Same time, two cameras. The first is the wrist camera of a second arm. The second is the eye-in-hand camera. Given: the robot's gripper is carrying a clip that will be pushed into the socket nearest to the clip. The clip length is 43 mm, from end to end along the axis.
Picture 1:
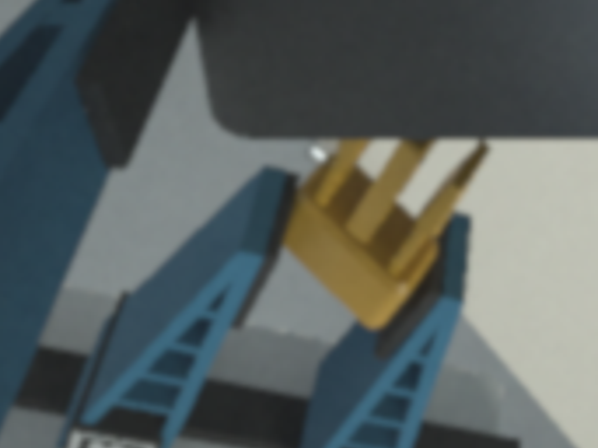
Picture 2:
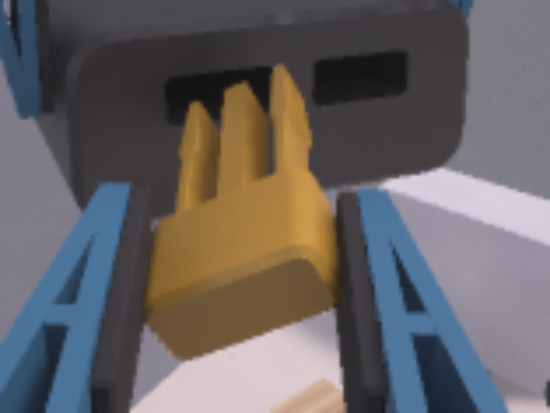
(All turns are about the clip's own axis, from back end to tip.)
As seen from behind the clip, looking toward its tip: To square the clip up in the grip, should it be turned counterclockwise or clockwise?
Clockwise
